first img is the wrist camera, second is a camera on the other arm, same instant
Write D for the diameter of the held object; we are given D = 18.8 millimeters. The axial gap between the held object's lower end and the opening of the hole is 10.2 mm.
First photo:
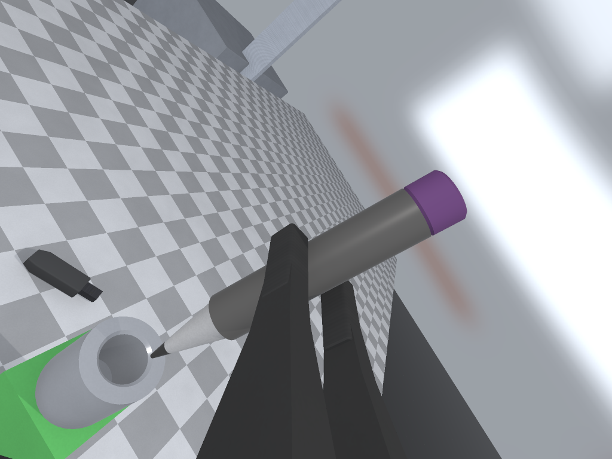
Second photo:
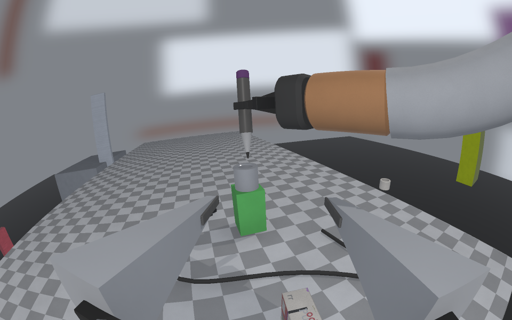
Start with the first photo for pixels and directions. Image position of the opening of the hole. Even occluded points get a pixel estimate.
[126, 357]
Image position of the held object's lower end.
[152, 356]
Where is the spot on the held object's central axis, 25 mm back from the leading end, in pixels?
[201, 329]
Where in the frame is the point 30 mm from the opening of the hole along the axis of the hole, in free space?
[173, 327]
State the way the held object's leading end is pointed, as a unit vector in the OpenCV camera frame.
[-0.86, 0.49, 0.17]
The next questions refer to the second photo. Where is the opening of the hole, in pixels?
[245, 166]
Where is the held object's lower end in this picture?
[248, 158]
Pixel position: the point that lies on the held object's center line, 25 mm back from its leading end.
[246, 140]
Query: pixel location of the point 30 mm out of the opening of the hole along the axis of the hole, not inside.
[243, 145]
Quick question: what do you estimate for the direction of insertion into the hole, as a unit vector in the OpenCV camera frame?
[0.06, 0.97, 0.26]
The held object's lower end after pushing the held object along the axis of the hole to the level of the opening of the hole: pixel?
[248, 165]
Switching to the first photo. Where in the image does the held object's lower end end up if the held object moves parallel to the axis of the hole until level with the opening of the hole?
[136, 365]
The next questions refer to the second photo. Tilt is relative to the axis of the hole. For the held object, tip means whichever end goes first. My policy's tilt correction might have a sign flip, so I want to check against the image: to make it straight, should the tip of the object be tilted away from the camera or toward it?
The tip should be tilted away from the camera.
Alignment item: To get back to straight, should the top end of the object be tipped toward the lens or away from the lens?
The top end should be tipped 11° toward the lens.
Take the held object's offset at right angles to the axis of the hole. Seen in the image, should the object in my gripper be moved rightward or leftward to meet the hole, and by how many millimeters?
Leftward, 5 mm
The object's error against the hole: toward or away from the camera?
Away
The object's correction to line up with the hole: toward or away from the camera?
Toward
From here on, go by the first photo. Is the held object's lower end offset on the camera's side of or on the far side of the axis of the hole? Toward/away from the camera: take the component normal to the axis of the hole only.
far side
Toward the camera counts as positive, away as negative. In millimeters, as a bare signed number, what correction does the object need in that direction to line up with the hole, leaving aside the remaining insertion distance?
2
